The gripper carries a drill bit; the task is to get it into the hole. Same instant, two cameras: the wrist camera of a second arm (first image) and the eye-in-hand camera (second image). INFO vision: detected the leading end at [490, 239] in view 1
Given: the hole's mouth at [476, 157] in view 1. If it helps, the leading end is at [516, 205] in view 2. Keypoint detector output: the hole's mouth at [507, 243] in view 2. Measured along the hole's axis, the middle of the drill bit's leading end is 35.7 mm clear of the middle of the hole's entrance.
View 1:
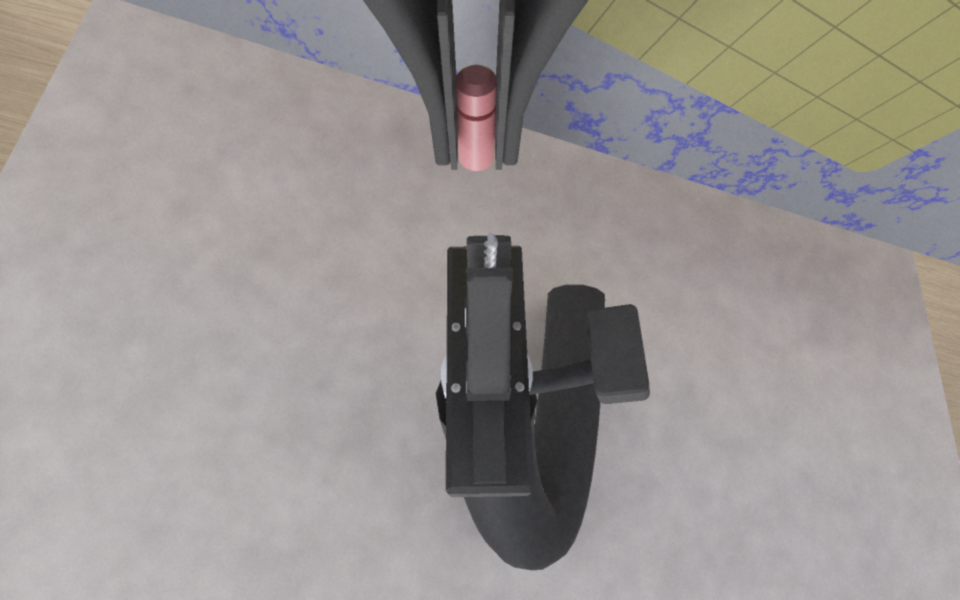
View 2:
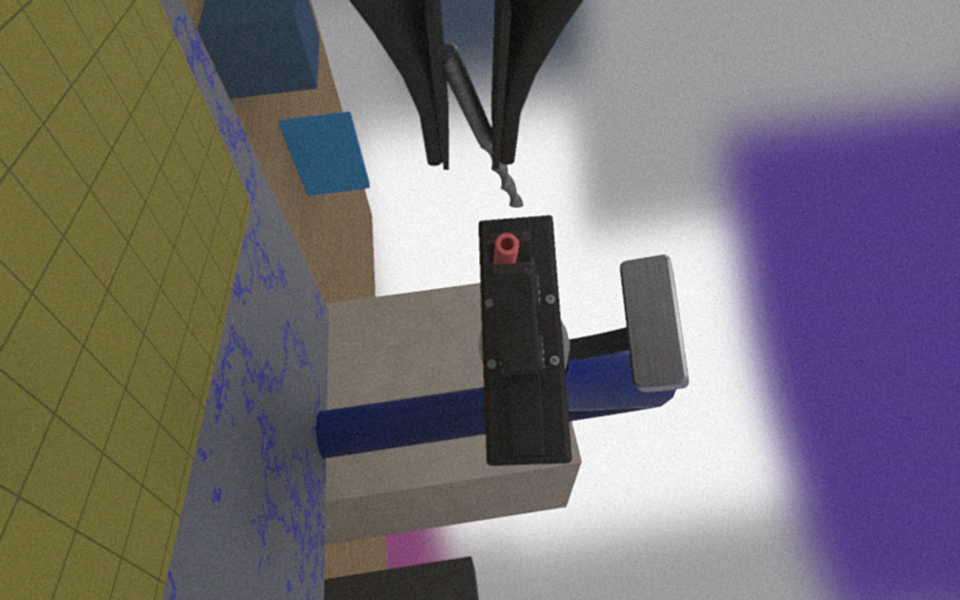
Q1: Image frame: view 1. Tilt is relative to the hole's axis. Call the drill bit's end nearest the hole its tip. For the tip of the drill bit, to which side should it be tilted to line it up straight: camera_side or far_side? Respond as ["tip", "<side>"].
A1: ["tip", "far_side"]

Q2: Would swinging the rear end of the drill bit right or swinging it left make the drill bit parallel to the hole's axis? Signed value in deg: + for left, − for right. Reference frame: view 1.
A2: 1
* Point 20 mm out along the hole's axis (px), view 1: [476, 206]
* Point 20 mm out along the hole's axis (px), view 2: [510, 217]
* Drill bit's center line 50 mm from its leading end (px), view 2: [463, 90]
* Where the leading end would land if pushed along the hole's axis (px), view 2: [509, 255]
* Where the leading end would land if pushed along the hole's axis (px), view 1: [494, 159]
